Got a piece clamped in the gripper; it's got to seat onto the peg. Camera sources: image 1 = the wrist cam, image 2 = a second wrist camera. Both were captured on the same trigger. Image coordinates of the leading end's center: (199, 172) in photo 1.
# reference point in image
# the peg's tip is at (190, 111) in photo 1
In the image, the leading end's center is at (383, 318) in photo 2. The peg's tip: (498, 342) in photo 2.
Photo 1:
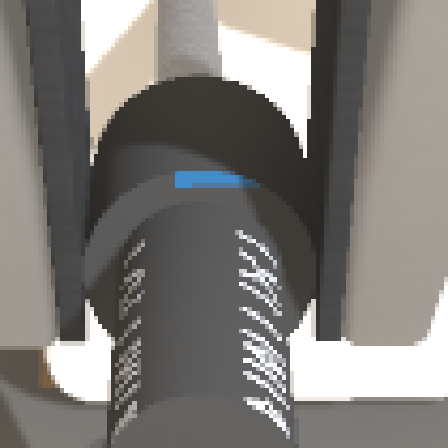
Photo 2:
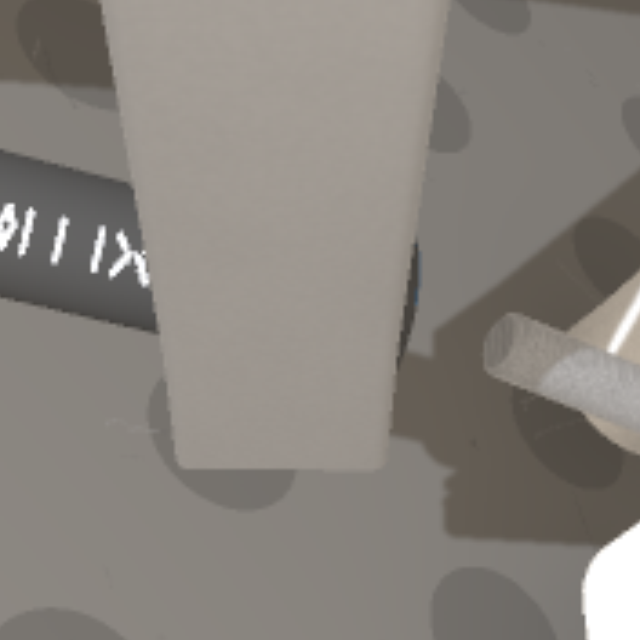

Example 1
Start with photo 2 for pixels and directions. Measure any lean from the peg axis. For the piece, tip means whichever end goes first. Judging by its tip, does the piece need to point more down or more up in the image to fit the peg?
down
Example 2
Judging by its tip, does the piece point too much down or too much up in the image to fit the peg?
up
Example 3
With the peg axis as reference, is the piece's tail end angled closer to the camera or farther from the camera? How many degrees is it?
8.2° farther
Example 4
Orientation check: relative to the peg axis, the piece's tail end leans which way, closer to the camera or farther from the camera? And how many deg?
8.2° farther
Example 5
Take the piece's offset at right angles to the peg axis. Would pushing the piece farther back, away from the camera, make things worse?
Yes
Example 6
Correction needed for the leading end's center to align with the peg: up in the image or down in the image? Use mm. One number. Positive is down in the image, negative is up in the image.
-2.1
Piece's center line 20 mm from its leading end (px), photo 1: (200, 287)
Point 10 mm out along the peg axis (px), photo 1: (191, 139)
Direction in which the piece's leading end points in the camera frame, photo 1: [-0.03, -0.55, 0.84]
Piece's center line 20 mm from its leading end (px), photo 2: (188, 270)
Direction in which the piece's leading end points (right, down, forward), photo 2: [0.93, 0.21, 0.29]
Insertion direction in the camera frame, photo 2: [0.85, 0.30, 0.44]
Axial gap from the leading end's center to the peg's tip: 12.4 mm
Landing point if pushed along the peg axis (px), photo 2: (485, 359)
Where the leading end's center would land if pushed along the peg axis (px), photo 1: (197, 136)
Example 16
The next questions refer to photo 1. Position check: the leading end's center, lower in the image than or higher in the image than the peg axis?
Lower
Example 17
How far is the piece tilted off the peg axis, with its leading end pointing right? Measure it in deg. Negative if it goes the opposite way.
0.8
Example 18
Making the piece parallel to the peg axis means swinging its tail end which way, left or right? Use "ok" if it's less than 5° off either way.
ok
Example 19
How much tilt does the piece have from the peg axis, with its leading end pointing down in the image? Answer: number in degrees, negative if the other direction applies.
-11.1
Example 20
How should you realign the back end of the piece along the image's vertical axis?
Tilt it up
